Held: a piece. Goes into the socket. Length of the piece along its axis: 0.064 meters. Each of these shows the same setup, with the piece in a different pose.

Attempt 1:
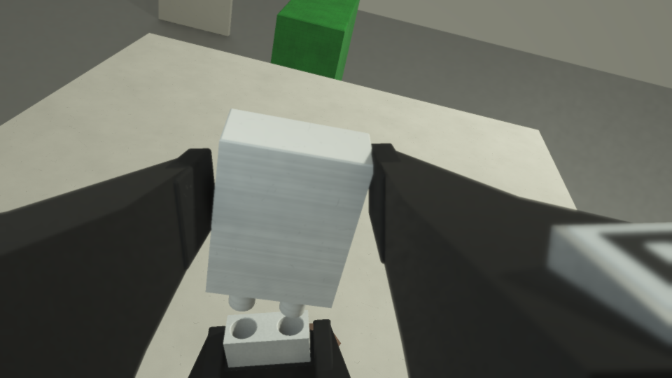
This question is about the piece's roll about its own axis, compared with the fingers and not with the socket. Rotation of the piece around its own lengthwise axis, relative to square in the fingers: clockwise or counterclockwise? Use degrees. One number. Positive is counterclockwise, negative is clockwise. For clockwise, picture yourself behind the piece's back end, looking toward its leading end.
0
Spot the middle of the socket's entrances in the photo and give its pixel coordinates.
[267, 326]
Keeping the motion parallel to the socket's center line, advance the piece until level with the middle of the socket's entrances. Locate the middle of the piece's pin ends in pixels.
[271, 336]
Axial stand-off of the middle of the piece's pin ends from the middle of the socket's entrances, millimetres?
15.3 mm

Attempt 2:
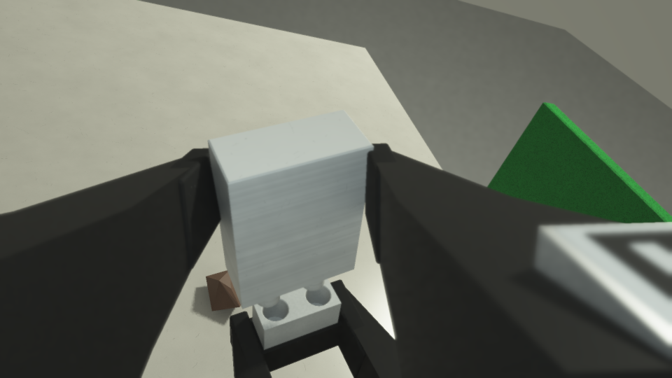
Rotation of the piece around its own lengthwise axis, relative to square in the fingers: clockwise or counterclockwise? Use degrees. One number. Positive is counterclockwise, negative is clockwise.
+24
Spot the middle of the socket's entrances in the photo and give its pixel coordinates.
[297, 302]
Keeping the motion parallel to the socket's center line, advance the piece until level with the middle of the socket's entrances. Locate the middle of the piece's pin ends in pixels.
[289, 304]
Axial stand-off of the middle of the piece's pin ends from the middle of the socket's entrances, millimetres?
9.2 mm

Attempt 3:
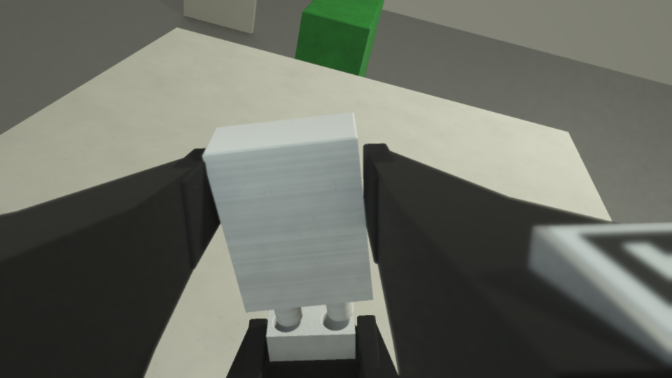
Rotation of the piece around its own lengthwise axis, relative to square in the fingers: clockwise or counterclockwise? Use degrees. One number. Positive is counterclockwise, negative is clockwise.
0
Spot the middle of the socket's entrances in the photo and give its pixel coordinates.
[311, 320]
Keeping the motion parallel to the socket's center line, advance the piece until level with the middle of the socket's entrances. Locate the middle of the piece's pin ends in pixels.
[316, 331]
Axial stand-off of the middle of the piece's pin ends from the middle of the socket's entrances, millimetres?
7.6 mm

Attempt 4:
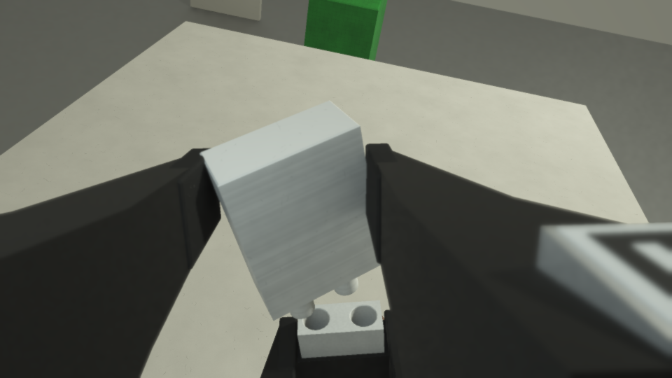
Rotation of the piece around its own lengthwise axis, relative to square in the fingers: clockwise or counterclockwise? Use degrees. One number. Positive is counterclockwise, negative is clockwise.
+26
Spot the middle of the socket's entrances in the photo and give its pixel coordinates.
[339, 317]
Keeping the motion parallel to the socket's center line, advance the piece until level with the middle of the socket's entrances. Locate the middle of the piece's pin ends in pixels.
[327, 318]
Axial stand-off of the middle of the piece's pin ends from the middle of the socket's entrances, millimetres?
10.7 mm
